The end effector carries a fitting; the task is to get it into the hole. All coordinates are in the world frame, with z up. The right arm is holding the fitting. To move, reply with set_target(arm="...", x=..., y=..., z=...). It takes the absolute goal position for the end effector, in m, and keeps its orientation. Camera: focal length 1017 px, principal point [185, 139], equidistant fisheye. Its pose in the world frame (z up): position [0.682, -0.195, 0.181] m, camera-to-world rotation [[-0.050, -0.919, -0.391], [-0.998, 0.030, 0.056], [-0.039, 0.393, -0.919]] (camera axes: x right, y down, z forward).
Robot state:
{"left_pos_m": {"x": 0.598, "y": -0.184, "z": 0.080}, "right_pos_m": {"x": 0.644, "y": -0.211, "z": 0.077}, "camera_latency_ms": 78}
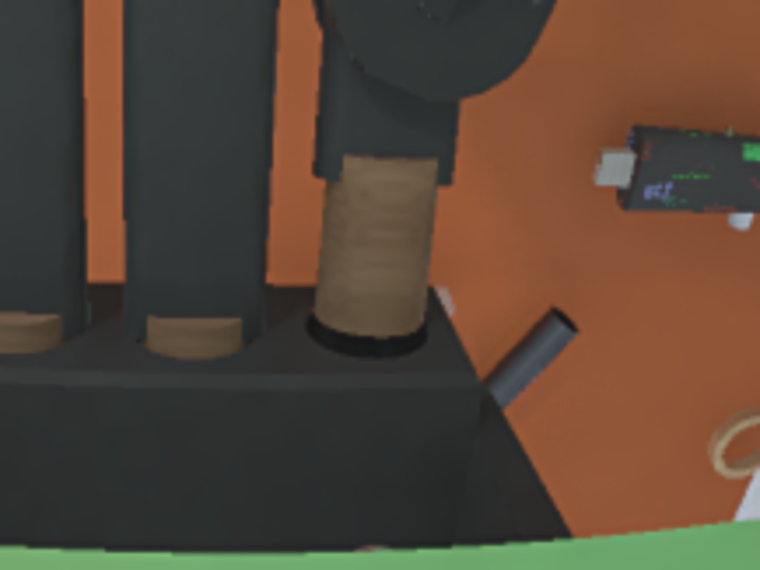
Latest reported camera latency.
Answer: 78 ms
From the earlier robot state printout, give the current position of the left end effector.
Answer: {"x": 0.598, "y": -0.184, "z": 0.080}
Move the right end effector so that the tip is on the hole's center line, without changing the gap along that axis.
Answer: set_target(arm="right", x=0.644, y=-0.211, z=0.077)
